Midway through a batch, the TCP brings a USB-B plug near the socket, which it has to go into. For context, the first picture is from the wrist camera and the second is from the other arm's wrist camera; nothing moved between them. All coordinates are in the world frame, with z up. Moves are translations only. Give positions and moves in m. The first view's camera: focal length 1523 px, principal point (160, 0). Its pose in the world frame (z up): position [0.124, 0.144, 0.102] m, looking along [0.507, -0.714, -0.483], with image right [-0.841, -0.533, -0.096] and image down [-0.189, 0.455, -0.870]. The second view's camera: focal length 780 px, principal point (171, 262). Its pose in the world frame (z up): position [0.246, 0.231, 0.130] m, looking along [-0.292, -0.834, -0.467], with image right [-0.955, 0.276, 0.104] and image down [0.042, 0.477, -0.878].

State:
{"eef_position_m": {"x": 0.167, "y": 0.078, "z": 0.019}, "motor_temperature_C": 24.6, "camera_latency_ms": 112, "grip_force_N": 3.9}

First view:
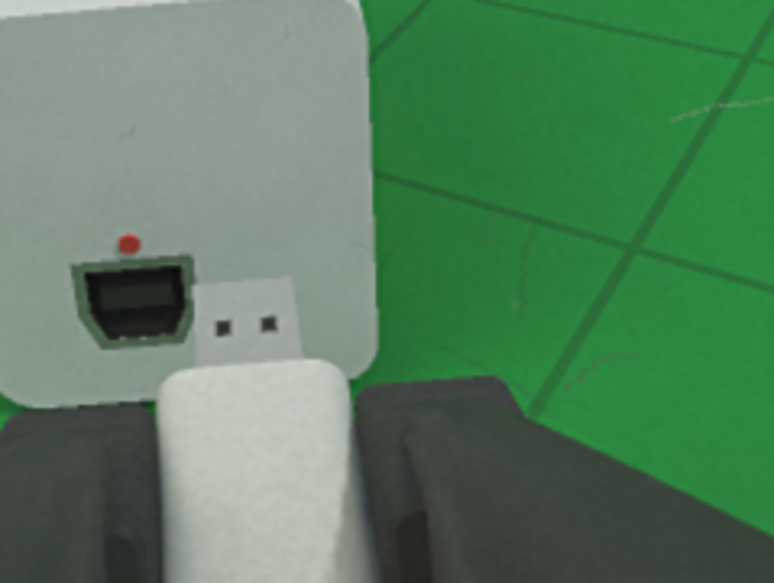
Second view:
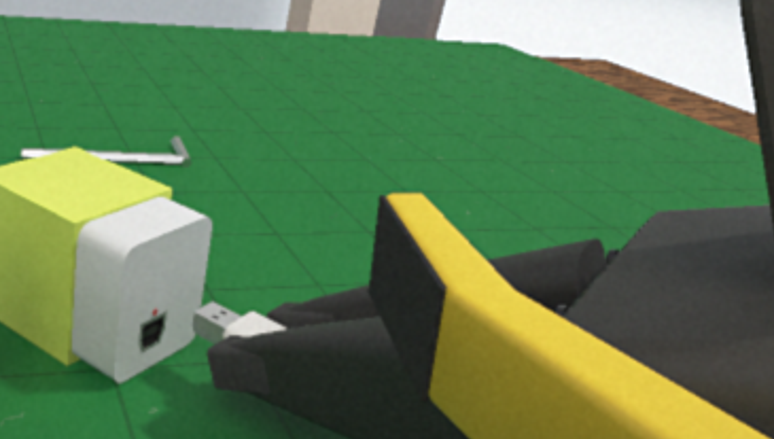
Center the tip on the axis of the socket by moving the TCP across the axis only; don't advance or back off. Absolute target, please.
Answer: {"x": 0.175, "y": 0.083, "z": 0.014}
